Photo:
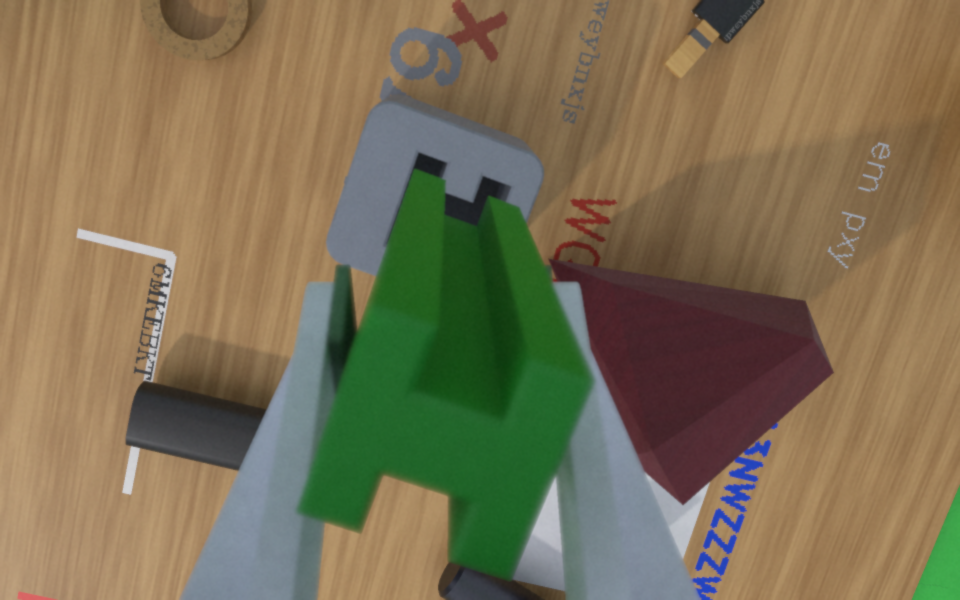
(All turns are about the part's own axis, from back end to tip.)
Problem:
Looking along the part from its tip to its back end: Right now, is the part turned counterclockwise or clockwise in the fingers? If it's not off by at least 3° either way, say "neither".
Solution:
counterclockwise

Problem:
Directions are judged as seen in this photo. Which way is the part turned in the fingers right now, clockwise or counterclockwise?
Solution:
clockwise
